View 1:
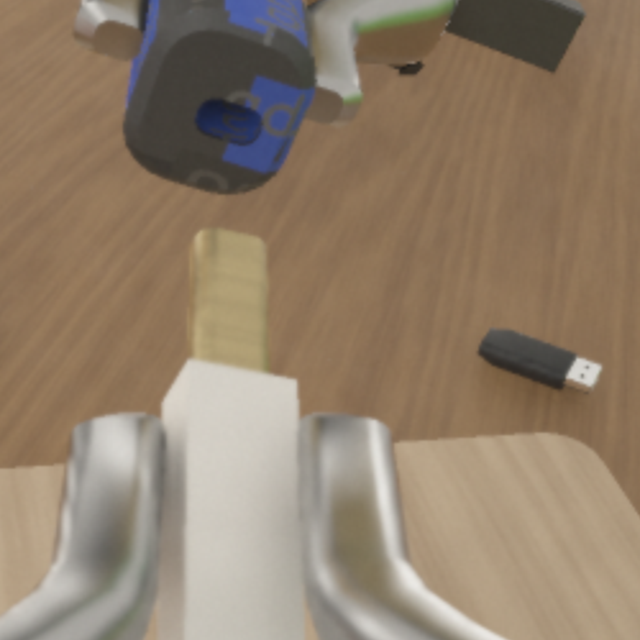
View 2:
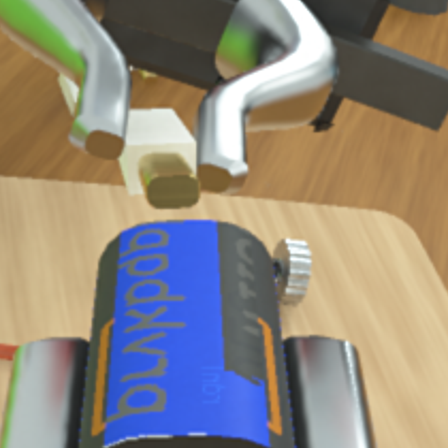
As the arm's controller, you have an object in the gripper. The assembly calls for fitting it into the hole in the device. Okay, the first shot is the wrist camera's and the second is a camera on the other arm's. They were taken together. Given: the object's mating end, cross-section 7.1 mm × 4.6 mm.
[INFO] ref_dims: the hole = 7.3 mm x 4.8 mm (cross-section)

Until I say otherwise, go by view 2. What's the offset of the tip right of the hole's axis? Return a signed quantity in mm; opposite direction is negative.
0.0
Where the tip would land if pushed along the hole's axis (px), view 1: (228, 122)
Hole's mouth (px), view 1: (229, 122)
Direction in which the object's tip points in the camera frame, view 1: [0.00, -0.87, 0.49]
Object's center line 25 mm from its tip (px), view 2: (156, 156)

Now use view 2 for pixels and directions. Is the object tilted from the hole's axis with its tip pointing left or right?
Right

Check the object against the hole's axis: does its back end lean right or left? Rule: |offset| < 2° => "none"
Left
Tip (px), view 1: (228, 246)
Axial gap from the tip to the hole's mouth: 24.5 mm
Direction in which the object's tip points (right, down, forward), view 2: [0.10, 0.36, -0.93]
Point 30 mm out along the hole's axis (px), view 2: (173, 170)
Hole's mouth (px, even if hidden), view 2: (172, 304)

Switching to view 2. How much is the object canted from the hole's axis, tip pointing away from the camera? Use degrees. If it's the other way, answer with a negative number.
-17.6

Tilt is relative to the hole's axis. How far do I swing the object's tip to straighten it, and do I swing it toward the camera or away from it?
17.6°, away from the camera

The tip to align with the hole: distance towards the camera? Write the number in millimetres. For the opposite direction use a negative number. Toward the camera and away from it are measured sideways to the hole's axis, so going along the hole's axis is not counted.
0.1

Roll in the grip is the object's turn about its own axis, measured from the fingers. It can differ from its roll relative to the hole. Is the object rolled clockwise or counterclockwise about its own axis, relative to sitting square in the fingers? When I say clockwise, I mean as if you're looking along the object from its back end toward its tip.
Clockwise
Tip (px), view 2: (173, 192)
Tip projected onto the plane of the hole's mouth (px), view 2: (172, 304)
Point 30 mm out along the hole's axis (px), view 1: (229, 279)
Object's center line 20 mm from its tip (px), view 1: (229, 433)
